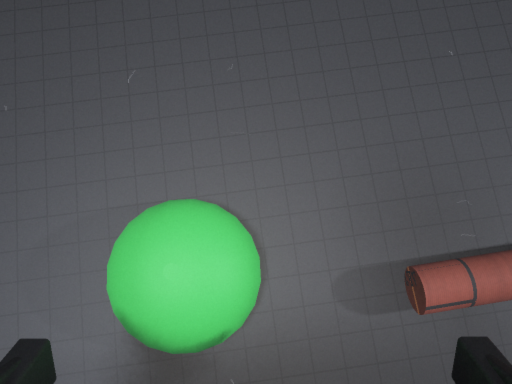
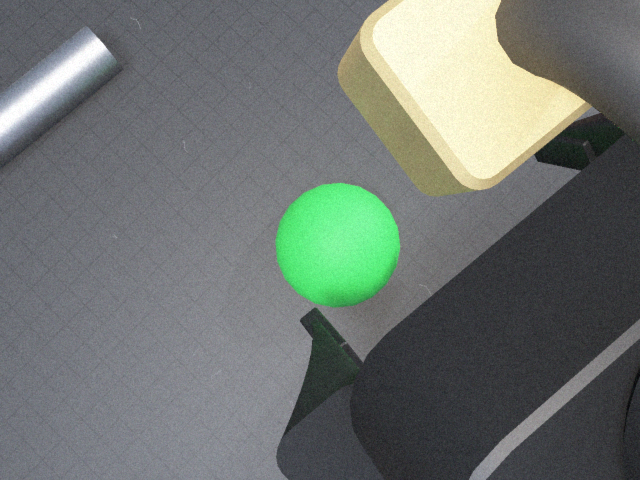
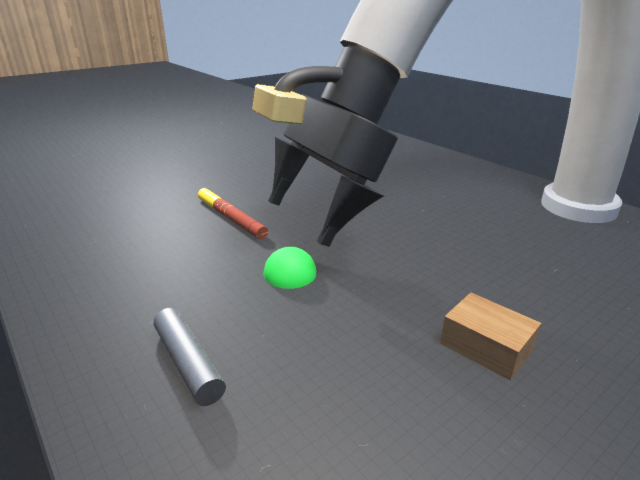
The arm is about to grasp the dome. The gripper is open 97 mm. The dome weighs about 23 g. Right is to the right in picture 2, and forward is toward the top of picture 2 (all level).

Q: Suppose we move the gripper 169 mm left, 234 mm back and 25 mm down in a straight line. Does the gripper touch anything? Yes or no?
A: Yes
